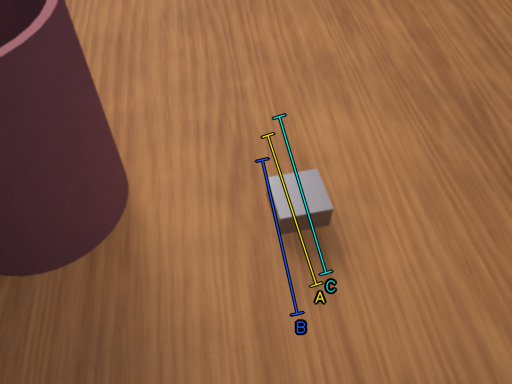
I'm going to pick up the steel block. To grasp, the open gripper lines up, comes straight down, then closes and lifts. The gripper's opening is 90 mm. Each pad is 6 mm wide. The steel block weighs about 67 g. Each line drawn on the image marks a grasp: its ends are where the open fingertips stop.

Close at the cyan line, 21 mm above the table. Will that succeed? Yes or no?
No
